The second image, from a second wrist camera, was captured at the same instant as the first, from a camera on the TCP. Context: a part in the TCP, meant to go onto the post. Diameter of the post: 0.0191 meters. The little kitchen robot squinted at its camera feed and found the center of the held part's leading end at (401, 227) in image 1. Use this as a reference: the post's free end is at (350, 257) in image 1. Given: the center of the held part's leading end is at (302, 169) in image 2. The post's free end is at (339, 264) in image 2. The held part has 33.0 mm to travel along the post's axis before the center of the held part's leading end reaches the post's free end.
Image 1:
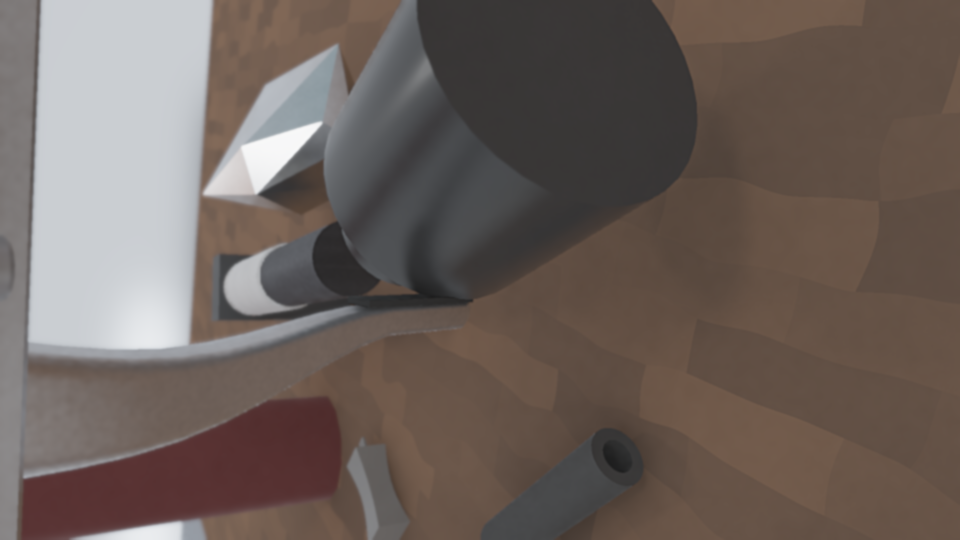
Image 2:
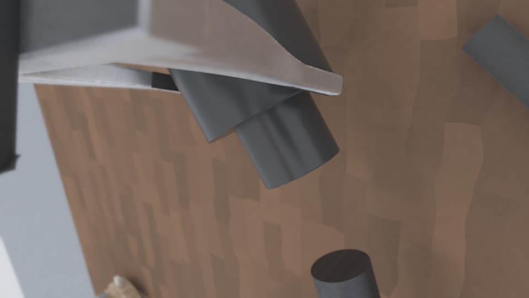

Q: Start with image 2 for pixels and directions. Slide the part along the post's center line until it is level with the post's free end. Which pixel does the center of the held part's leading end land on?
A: (330, 266)
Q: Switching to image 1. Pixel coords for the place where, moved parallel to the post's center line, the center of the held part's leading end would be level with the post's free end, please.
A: (344, 247)
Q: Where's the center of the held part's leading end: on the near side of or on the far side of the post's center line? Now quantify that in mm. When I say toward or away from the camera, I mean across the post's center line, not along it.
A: near side, 0.5 mm
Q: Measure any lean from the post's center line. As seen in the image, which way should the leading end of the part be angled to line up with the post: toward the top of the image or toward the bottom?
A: top
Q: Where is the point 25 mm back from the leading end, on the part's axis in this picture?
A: (454, 172)
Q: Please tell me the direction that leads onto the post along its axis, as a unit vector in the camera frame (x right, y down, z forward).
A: [-0.52, 0.09, 0.85]
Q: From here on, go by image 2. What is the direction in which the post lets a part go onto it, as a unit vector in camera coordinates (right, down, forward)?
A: [0.29, 0.94, 0.17]
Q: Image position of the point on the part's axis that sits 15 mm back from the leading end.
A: (279, 125)
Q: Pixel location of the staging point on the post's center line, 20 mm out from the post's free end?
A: (323, 206)
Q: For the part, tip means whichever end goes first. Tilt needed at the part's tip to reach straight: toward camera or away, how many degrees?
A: Away, 6°
